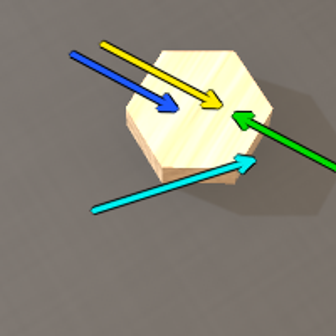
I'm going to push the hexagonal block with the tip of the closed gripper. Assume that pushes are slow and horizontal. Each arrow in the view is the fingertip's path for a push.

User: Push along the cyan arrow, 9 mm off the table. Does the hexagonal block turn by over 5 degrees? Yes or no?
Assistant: Yes

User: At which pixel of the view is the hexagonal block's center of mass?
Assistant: (198, 117)

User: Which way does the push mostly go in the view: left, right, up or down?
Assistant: right

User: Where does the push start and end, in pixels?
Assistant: From (94, 210) to (252, 160)
